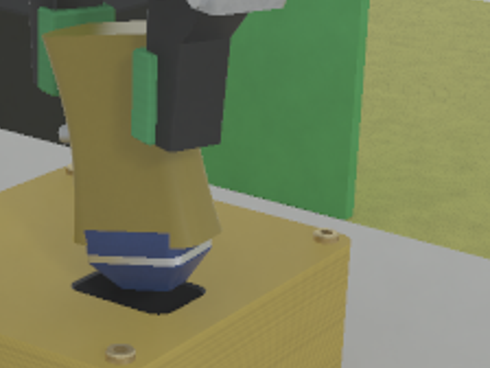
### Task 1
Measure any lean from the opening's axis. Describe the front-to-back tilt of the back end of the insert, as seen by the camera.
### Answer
Leaning away from the camera

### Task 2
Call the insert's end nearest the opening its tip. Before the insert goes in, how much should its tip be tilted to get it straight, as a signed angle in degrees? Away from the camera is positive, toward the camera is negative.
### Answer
+6°

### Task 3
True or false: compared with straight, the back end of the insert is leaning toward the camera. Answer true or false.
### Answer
false

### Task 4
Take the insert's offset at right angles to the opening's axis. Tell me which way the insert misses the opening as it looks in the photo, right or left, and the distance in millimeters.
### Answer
Right, 3.1 millimeters

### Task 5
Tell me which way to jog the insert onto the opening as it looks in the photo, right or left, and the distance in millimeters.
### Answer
Left, 3.1 millimeters

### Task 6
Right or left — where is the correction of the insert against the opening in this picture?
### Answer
Left

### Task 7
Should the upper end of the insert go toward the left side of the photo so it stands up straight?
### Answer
No

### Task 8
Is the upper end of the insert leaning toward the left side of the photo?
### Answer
Yes

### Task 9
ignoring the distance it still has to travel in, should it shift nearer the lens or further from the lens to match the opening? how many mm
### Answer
further from the lens, 5.0 mm
